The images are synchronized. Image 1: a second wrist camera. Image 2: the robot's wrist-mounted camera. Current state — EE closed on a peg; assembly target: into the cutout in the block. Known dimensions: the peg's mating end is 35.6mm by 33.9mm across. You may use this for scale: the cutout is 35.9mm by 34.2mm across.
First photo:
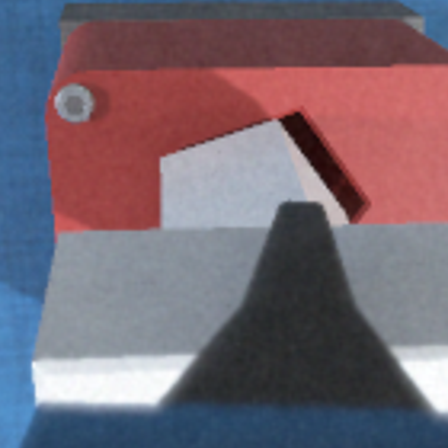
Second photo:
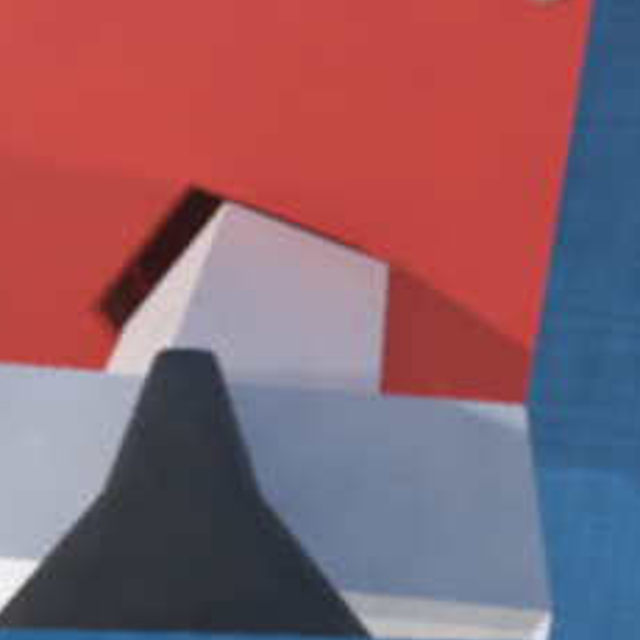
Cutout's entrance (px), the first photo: (268, 207)
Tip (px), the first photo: (244, 214)
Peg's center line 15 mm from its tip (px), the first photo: (251, 244)
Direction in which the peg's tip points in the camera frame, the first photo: [-0.11, -0.47, 0.87]
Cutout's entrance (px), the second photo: (232, 320)
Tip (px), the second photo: (265, 335)
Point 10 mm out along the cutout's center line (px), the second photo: (221, 352)
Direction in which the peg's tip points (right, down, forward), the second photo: [0.15, -0.51, 0.84]
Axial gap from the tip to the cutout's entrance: 3.7 mm
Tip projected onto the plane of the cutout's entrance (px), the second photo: (268, 324)
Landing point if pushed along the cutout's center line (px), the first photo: (242, 207)
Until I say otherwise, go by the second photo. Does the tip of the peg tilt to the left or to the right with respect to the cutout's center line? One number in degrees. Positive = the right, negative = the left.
-1
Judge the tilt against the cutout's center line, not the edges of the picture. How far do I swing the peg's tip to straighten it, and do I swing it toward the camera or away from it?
3°, toward the camera
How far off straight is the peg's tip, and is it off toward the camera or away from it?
3°, away from the camera
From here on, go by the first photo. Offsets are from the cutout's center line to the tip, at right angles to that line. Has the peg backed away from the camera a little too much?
No
